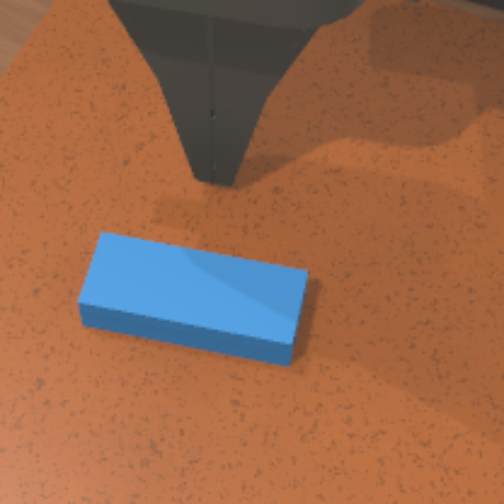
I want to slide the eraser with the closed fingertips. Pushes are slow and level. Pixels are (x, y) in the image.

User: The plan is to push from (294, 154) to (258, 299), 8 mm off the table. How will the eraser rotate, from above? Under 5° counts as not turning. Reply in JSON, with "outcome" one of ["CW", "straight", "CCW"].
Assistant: {"outcome": "CW"}
